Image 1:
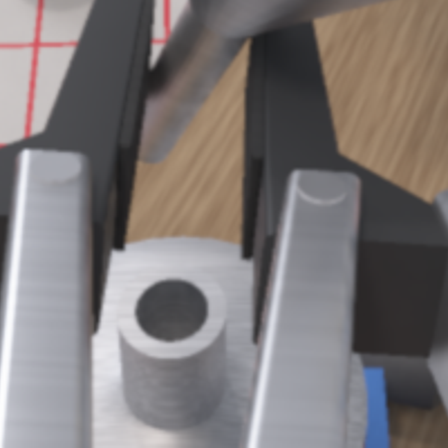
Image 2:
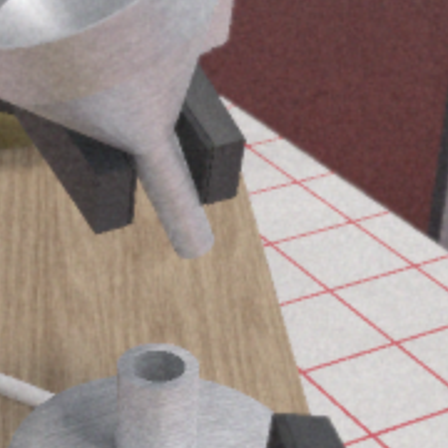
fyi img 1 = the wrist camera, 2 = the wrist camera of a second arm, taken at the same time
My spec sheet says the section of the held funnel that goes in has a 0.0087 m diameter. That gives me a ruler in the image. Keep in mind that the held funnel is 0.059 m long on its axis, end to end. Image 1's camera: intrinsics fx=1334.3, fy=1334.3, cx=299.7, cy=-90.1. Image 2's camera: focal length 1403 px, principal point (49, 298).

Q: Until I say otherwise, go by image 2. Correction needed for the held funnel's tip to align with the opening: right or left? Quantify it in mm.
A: left, 5.6 mm
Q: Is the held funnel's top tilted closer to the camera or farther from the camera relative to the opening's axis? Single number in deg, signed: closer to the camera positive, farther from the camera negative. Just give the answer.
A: 13
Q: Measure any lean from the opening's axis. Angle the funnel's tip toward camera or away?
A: toward
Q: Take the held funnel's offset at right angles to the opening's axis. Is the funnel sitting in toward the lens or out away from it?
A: in
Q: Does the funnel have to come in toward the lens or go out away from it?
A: out
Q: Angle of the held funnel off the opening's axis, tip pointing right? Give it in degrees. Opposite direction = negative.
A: 20
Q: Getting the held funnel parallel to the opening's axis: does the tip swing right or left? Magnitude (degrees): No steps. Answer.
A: left, 20 degrees
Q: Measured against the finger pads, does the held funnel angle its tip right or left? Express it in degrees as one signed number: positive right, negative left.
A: 20
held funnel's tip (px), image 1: (144, 141)
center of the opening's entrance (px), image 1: (171, 309)
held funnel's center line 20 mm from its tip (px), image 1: (207, 36)
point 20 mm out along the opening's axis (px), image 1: (168, 218)
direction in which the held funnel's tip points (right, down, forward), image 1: [-0.44, 0.72, 0.54]
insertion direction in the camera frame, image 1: [-0.04, 0.77, 0.63]
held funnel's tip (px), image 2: (194, 244)
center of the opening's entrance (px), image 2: (158, 365)
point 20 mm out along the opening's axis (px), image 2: (161, 272)
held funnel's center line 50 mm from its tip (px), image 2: (90, 8)
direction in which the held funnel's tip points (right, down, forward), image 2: [0.37, 0.67, 0.64]
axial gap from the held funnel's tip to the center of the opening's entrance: 28.1 mm
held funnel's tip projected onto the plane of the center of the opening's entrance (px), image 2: (188, 378)
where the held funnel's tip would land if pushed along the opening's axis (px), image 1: (151, 274)
